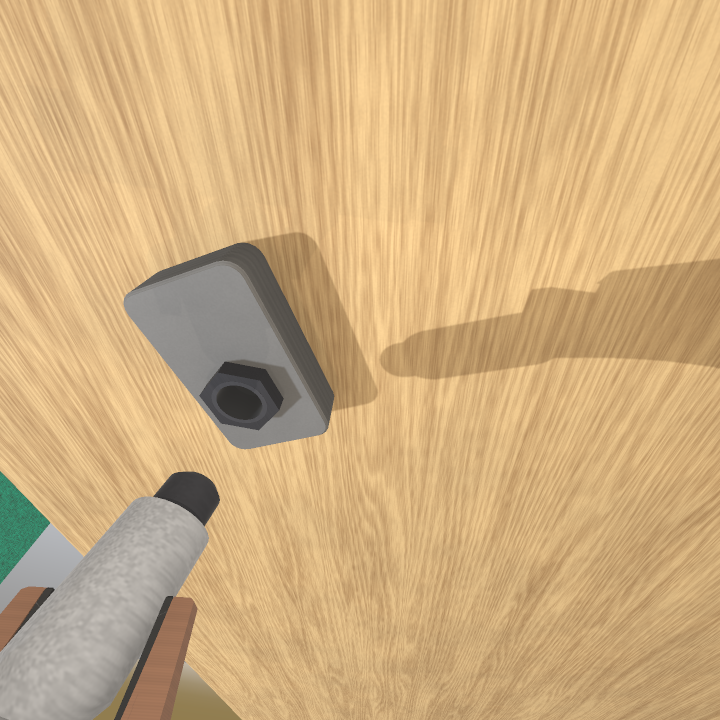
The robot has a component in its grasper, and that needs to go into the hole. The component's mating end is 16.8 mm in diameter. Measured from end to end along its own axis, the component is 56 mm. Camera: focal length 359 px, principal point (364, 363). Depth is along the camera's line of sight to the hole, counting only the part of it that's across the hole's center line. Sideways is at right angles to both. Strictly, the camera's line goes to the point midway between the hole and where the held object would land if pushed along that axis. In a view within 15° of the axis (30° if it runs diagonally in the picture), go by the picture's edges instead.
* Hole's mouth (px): (239, 403)
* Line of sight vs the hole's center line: 47 degrees
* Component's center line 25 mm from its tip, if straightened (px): (156, 568)
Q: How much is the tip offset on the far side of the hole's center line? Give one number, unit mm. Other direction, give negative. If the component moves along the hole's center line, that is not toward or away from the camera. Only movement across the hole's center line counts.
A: 7.3
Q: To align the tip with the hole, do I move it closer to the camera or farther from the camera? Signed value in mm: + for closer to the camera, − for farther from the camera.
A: 7.3
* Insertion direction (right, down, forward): [0.06, -0.59, 0.81]
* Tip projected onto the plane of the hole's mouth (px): (234, 415)
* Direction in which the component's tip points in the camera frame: [0.20, -0.52, 0.83]
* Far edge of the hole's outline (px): (232, 417)
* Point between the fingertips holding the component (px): (113, 595)
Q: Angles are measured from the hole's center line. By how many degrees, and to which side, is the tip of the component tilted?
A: 9° to the right
